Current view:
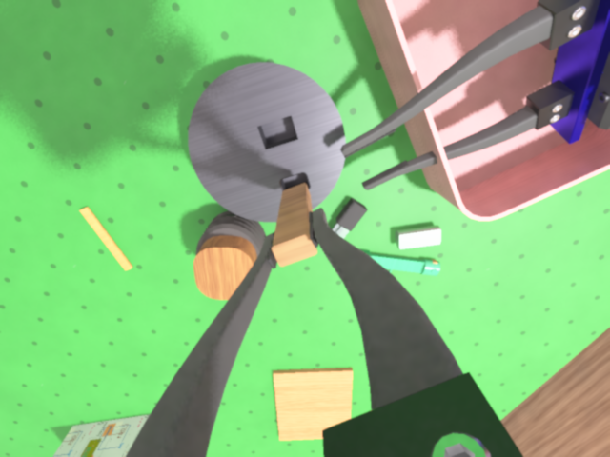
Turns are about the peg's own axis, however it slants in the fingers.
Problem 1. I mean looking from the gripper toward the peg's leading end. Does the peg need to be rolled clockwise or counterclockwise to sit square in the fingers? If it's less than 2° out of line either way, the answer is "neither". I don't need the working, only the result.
counterclockwise
